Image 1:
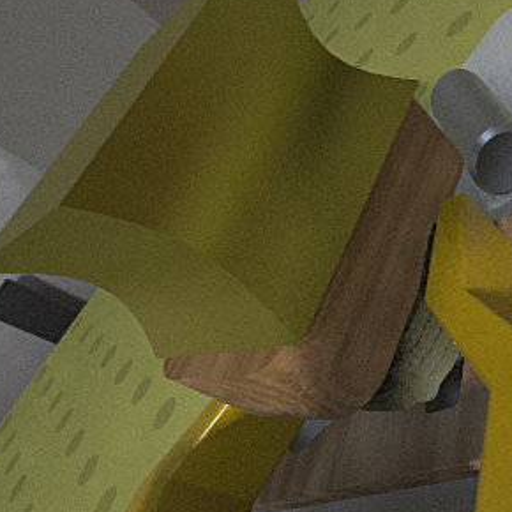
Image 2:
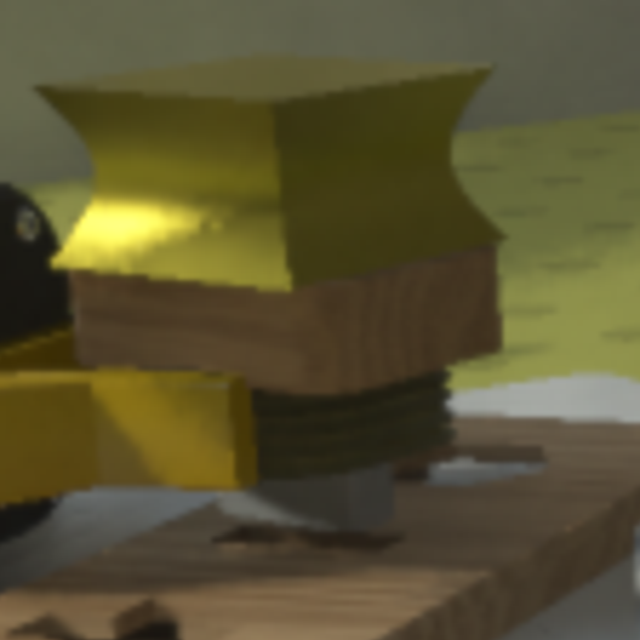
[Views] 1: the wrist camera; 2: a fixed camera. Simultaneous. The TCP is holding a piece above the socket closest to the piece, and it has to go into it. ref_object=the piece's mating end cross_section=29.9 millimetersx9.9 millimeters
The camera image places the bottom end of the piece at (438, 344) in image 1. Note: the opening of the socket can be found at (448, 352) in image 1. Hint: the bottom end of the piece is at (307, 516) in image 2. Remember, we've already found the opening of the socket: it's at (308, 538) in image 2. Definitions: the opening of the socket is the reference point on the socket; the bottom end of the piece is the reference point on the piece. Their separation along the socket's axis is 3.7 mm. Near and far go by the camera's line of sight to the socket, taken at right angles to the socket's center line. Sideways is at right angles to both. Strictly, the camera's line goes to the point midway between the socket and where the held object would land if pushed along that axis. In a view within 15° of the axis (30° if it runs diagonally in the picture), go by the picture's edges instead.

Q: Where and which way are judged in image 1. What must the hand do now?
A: Twist the piece 14° counterclockwise, as seen from its back end. Then guide it straight in.
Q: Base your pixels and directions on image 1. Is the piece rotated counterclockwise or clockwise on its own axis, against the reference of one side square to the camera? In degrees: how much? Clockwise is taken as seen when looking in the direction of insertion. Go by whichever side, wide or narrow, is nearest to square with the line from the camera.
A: counterclockwise, 28°
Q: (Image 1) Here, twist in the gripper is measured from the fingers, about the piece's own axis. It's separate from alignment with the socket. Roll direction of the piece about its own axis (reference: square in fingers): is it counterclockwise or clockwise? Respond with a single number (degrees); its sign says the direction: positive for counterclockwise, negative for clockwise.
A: -14
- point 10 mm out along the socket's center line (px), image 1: (419, 331)
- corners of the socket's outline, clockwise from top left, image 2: (206, 541), (241, 524), (411, 535), (378, 552)
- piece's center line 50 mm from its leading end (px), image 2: (279, 201)
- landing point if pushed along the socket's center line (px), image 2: (309, 538)
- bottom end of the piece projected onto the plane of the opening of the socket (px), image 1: (448, 351)
